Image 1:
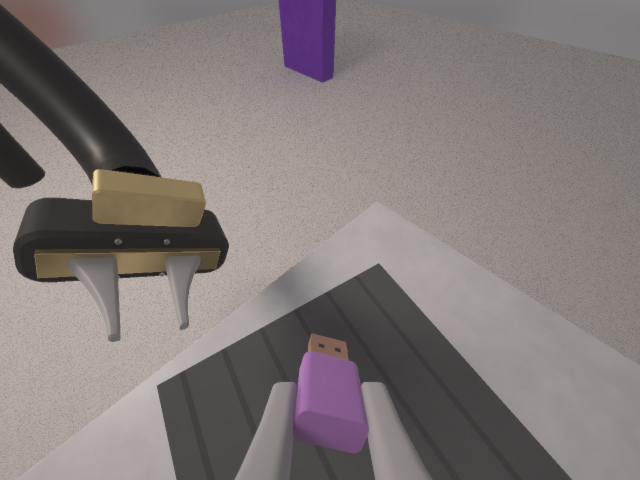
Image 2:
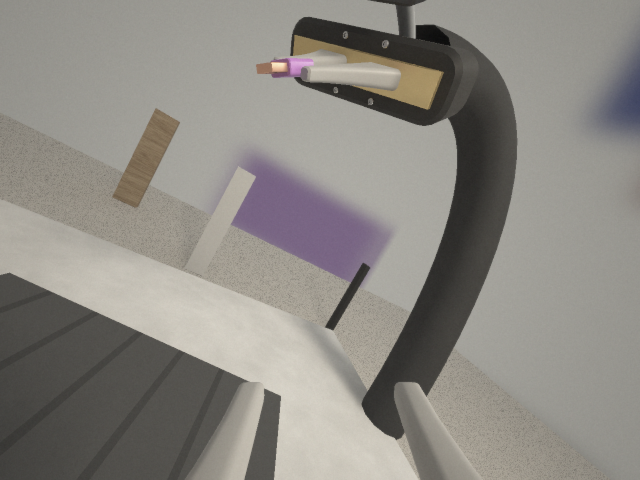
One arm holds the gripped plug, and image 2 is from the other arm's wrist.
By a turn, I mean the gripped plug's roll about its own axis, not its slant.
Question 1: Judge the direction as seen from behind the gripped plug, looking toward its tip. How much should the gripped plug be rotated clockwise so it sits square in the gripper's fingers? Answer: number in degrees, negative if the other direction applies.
-16
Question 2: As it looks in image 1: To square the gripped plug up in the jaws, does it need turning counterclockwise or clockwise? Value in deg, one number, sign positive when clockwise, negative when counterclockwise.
-16
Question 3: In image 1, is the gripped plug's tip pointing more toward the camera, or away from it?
away
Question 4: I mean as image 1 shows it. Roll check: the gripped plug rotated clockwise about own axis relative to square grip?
yes
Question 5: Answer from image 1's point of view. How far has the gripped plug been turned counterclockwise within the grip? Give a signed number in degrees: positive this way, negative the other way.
-16
